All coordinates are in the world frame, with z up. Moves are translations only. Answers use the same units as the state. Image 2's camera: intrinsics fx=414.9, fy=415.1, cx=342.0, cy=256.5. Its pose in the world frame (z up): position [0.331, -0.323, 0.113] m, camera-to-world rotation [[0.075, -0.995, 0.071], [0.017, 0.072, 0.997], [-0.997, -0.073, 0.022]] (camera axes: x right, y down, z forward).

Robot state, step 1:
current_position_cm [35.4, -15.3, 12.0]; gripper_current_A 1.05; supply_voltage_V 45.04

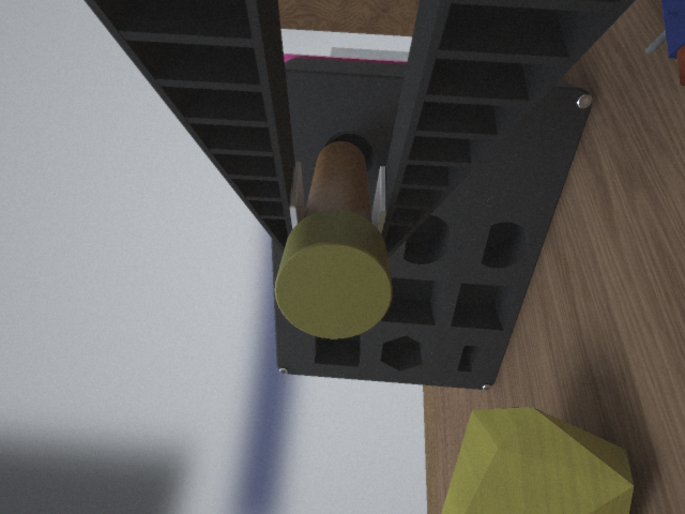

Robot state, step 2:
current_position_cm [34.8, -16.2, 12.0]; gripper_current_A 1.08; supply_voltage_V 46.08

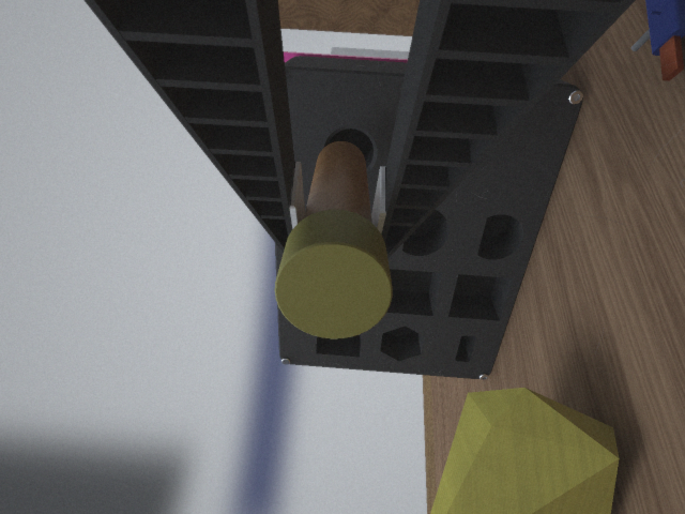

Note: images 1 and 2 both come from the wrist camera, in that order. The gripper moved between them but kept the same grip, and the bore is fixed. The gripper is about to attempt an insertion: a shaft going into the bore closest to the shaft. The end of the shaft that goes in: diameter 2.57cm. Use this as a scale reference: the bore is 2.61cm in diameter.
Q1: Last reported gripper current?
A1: 1.08 A

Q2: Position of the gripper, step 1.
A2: [35.4, -15.3, 12.0]
